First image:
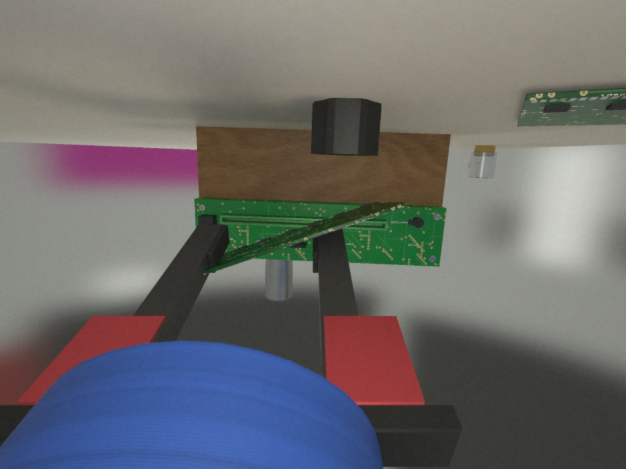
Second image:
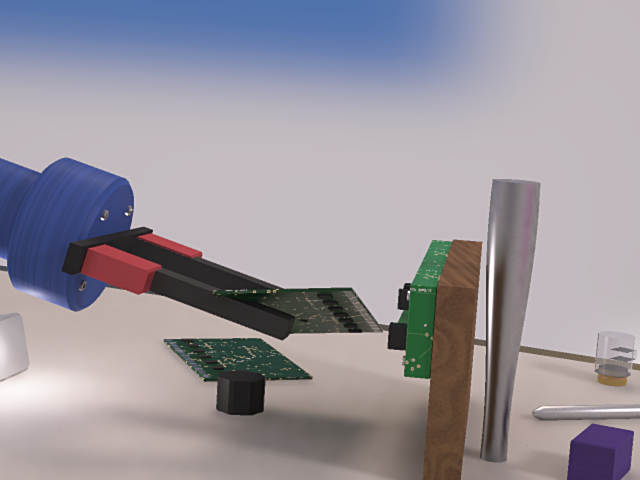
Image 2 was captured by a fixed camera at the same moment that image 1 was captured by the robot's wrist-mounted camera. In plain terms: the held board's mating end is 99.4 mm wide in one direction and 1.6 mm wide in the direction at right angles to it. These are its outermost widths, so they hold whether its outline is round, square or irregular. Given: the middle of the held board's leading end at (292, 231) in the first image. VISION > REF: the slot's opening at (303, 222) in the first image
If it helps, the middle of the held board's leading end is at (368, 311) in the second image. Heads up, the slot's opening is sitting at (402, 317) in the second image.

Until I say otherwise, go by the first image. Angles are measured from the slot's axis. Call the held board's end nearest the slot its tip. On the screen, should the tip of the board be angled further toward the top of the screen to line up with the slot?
Yes
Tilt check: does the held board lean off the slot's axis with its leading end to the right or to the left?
Left
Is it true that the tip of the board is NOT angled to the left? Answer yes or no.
no
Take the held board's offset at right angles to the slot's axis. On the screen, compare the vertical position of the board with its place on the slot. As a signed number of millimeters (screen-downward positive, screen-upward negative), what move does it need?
-2 mm
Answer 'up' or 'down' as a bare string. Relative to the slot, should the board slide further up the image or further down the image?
up
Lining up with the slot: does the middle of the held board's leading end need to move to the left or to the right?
Right
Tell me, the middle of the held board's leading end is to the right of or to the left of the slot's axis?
Left
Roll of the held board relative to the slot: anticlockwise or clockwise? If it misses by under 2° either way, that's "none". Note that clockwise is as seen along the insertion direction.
Anticlockwise
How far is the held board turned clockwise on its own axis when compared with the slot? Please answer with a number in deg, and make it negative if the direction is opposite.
-21
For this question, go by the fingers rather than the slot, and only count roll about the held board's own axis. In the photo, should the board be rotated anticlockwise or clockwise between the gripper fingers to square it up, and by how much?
It should be rotated 19° clockwise between the fingers.
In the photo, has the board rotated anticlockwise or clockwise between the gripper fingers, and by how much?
It has rotated 19° anticlockwise between the fingers.
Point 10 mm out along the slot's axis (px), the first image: (301, 225)
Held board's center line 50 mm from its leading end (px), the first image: (285, 242)
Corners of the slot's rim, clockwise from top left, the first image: (225, 217), (381, 224), (381, 227), (225, 221)
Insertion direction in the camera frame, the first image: [0.04, -0.21, 0.98]
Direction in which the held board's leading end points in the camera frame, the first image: [0.00, -0.10, 0.99]
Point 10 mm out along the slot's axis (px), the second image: (380, 315)
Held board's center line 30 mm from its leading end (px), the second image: (305, 312)
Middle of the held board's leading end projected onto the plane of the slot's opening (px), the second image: (401, 314)
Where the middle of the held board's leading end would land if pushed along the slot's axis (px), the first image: (295, 226)
